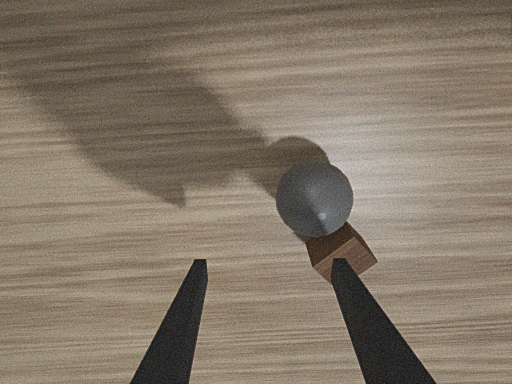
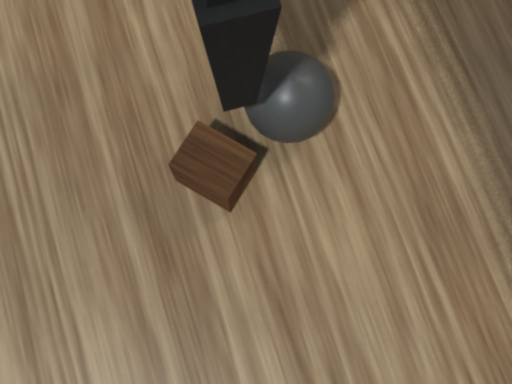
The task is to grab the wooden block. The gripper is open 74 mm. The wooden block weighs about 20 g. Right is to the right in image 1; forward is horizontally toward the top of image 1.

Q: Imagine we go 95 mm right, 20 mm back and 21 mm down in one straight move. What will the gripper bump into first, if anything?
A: Nothing
